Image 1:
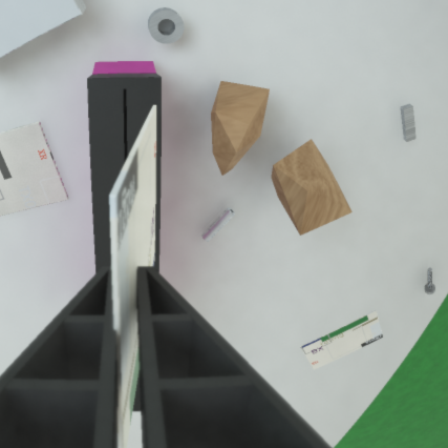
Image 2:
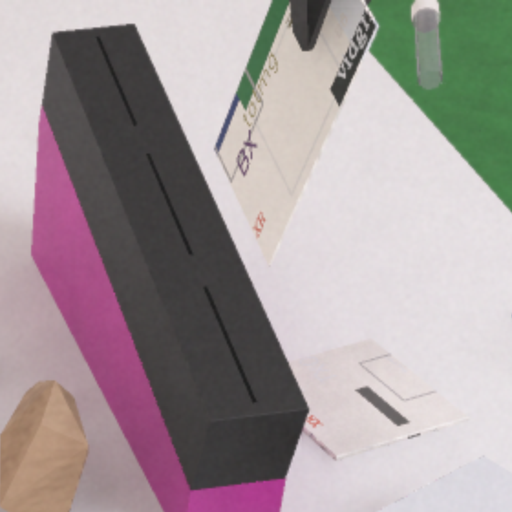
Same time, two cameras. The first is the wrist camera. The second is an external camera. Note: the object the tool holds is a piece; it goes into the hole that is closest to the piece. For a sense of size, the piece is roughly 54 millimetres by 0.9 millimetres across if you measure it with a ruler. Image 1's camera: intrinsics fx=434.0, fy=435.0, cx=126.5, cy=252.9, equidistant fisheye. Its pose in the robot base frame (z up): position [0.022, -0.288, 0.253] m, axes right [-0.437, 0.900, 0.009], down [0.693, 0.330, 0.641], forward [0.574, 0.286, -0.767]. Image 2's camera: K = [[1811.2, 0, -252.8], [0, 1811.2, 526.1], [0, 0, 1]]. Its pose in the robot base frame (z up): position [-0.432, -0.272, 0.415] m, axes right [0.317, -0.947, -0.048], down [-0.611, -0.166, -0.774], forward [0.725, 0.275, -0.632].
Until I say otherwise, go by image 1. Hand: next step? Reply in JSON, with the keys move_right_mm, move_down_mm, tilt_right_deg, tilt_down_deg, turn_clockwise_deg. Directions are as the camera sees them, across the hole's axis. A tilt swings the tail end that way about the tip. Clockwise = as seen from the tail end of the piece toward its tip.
{"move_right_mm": -9.2, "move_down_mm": 0.8, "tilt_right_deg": 7, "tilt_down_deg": 0, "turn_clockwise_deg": 0}
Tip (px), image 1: (154, 186)
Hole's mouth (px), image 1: (125, 146)
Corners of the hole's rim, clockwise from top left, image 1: (123, 90), (126, 90), (128, 199), (125, 199)
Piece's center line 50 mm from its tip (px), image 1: (140, 256)
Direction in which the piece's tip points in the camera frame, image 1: [0.12, -0.45, 0.88]
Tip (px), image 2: (241, 205)
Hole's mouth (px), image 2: (229, 343)
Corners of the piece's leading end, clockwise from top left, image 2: (214, 152), (217, 152), (269, 262), (266, 262)
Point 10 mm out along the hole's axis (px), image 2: (235, 322)
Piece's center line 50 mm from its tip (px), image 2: (297, 73)
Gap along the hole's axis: 63.7 mm
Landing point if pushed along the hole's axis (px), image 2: (203, 347)
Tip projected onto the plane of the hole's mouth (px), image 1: (145, 145)
